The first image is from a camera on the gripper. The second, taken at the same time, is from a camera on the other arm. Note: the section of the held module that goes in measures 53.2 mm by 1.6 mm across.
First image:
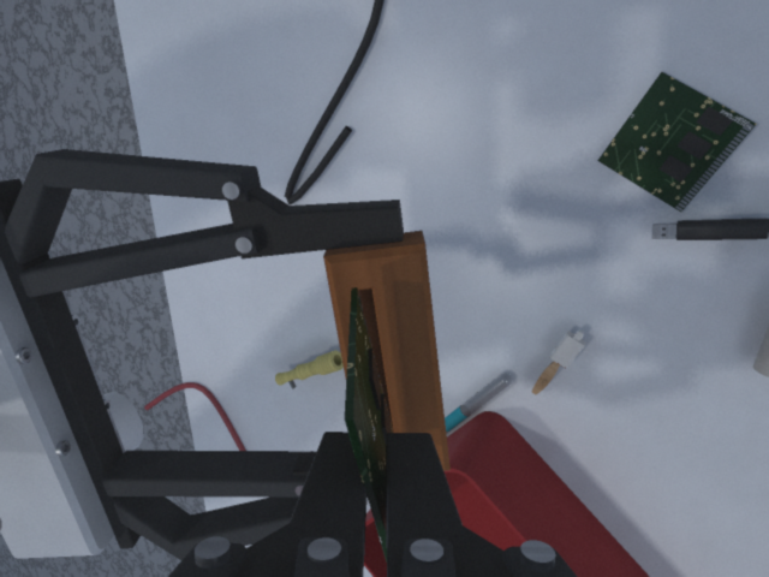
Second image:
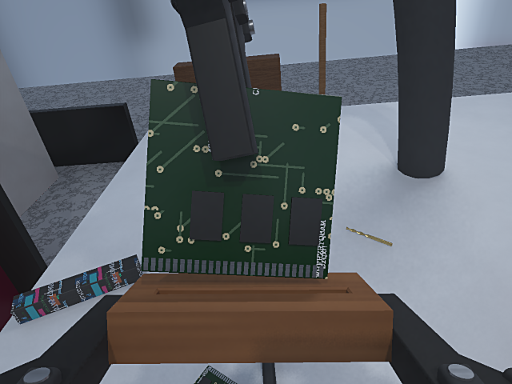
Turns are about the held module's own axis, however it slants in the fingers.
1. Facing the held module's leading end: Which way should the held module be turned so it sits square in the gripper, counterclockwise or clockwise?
Counterclockwise

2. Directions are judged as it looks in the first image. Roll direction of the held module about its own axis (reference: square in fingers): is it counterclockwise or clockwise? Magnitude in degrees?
13 degrees counterclockwise
